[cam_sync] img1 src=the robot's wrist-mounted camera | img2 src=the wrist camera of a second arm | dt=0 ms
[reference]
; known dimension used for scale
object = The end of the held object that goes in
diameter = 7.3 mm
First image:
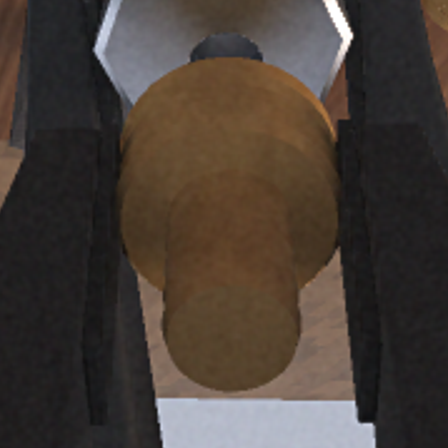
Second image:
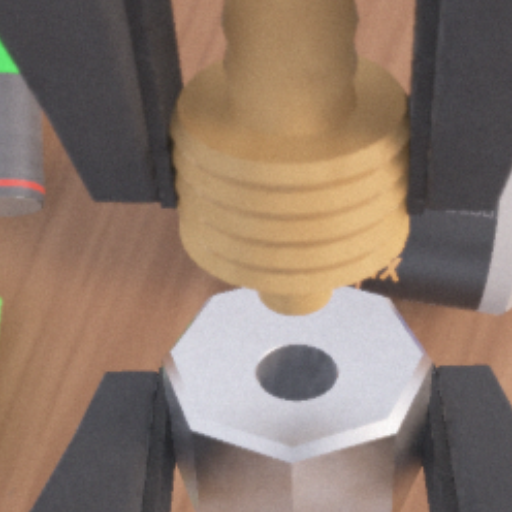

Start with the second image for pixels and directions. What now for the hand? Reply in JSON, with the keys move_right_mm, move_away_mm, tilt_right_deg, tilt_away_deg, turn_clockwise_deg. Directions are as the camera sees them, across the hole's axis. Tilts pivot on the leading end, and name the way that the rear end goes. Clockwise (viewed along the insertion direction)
{"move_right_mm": 0.0, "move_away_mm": -0.1, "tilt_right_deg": 0, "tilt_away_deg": 0, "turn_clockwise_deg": 0}
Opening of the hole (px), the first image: (225, 68)
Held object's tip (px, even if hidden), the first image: (226, 112)
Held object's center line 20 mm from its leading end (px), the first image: (229, 217)
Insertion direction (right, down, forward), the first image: [0.02, -0.43, 0.90]
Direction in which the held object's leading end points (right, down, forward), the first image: [0.02, -0.43, 0.90]
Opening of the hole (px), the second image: (297, 371)
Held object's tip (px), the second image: (295, 292)
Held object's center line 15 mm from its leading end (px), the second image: (292, 160)
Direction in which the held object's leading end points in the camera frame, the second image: [0.03, 0.77, 0.64]
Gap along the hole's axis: 10 mm
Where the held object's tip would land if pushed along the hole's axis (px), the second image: (297, 370)
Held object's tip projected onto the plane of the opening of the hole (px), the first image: (225, 68)
